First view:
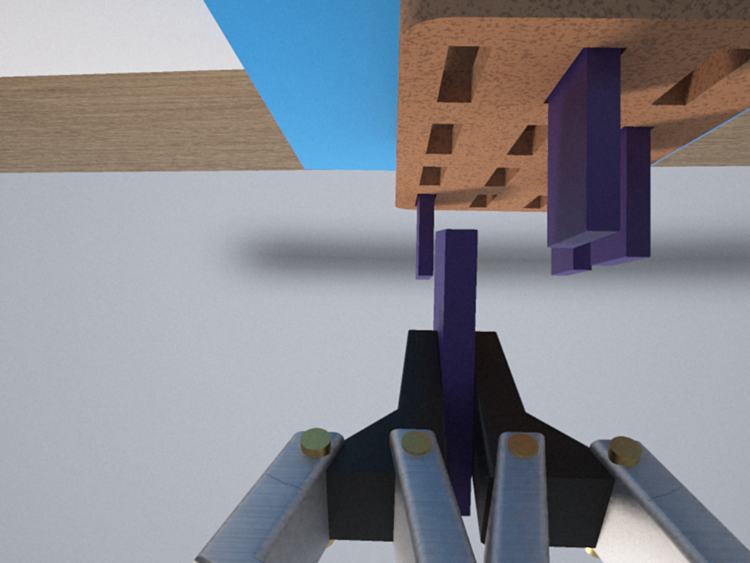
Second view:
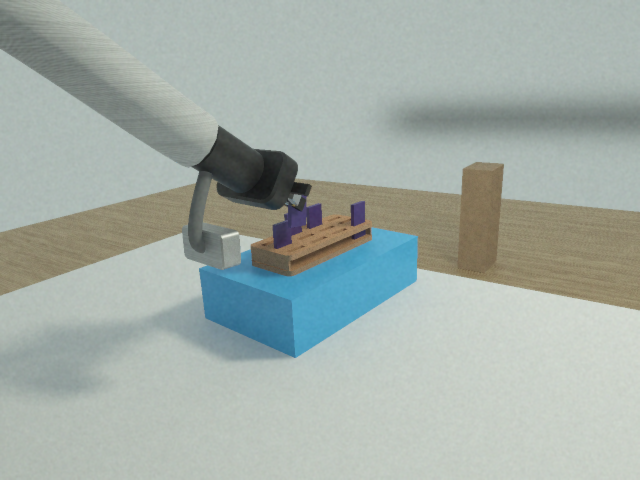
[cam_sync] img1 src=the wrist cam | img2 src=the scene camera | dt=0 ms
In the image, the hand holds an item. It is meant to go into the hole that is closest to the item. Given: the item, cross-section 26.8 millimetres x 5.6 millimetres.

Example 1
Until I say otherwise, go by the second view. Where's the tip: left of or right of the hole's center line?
Right

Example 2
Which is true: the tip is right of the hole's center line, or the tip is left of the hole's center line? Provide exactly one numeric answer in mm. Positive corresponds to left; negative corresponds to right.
-3

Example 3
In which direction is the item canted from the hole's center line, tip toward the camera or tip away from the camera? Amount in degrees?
Toward, 4.7°

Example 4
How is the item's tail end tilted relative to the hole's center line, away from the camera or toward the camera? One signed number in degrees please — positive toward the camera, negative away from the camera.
-4.7

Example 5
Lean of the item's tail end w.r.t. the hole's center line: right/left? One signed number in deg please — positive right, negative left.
+4.4

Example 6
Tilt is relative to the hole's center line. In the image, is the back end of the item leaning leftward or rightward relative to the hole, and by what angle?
Rightward, 4.4°

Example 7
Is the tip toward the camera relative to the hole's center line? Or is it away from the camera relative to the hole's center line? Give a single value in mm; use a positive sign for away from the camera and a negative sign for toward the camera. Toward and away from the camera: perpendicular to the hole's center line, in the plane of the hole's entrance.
+3
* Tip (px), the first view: (454, 230)
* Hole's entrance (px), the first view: (461, 77)
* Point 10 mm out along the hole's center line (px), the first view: (460, 129)
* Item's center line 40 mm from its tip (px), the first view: (449, 433)
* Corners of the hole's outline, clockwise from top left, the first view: (448, 45), (492, 46), (471, 102), (436, 102)
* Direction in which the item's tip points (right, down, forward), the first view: [0.02, -1.00, -0.06]
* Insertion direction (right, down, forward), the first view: [0.02, -1.00, 0.05]
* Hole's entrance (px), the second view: (295, 248)
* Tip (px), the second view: (297, 226)
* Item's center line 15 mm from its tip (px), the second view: (297, 214)
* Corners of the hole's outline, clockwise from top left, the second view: (285, 251), (301, 245), (305, 246), (290, 252)
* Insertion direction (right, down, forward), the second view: [0.04, 0.95, 0.32]
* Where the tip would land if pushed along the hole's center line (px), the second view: (298, 248)
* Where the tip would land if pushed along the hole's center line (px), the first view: (456, 85)

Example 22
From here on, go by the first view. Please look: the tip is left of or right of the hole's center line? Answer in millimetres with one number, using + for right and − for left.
-1

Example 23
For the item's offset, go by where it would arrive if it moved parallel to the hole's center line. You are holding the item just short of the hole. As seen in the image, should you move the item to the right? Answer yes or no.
Yes
